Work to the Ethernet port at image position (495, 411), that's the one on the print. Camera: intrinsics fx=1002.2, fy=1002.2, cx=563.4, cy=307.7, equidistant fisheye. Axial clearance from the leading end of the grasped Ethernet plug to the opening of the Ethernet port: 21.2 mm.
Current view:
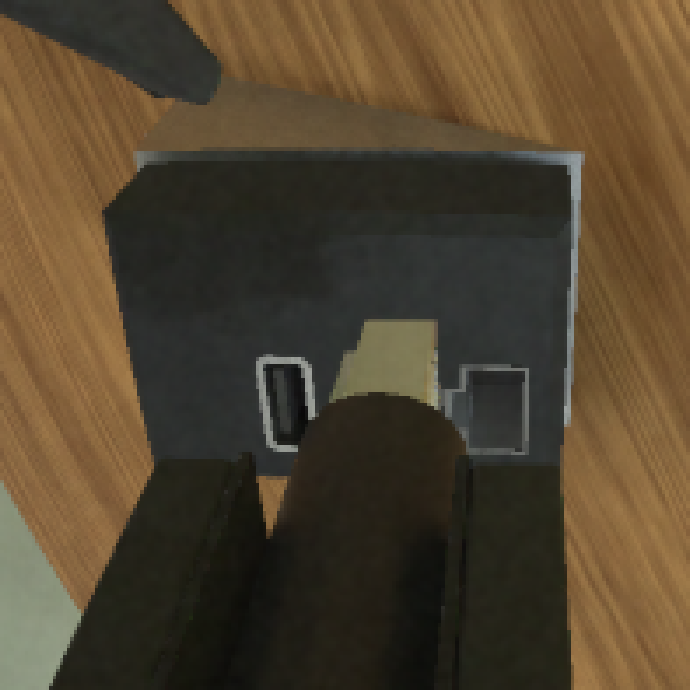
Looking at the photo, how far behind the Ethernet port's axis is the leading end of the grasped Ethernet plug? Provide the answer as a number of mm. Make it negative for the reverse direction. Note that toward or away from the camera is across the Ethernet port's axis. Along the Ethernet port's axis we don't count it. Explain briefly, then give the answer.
Tip at (404, 372), Ethernet port at (495, 411)
Gap along the axis ≈ 21.2 mm
Pushed straight in, it lands at (425, 272)
Its miss has a component of 129.3 px toward the viewer
Scale that way ≈ 7.15 px/mm
Offset = 129.3 / 7.15 = 18.1 mm
Answer: -18.1
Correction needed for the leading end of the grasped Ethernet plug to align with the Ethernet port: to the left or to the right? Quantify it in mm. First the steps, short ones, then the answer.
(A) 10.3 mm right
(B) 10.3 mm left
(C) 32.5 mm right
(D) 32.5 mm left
Tip at (404, 372), Ethernet port at (495, 411)
Gap along the axis ≈ 21.2 mm
Pushed straight in, it lands at (425, 272)
Its miss has a component of 86.4 px to the left
Scale that way ≈ 8.39 px/mm
Offset = 86.4 / 8.39 = 10.3 mm
Answer: A
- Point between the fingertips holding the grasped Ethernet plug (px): (368, 574)
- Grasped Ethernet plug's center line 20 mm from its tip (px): (378, 500)
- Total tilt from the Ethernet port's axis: 2 deg
